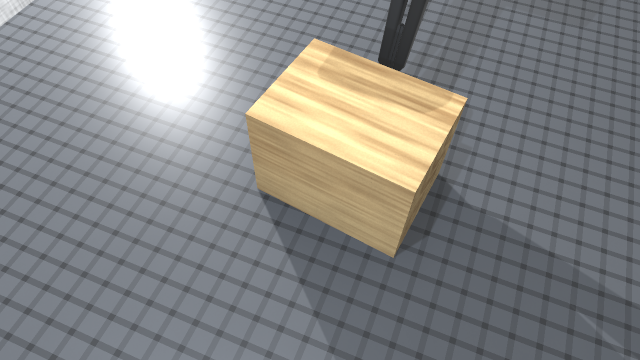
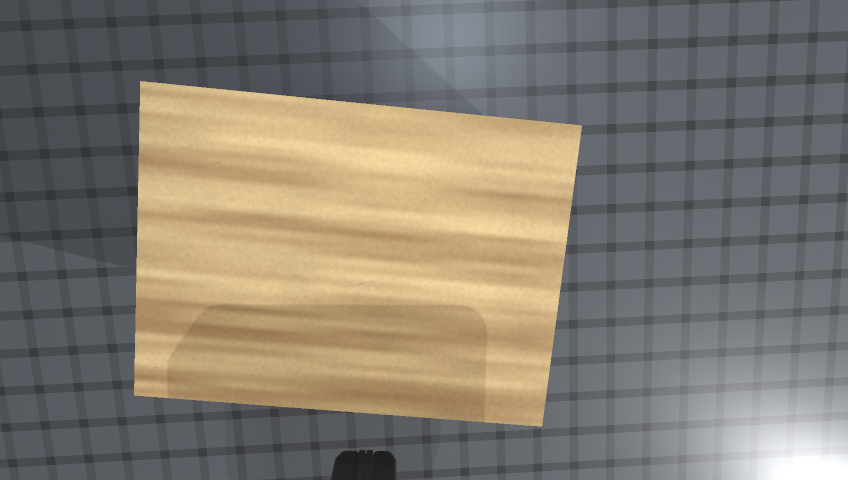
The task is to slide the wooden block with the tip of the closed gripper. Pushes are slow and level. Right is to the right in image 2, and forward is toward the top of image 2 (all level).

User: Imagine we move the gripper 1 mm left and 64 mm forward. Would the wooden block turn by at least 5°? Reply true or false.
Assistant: false

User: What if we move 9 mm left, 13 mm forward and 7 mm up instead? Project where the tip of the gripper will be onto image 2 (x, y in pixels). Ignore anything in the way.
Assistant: (322, 421)

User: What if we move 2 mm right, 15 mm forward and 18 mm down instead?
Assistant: (379, 369)
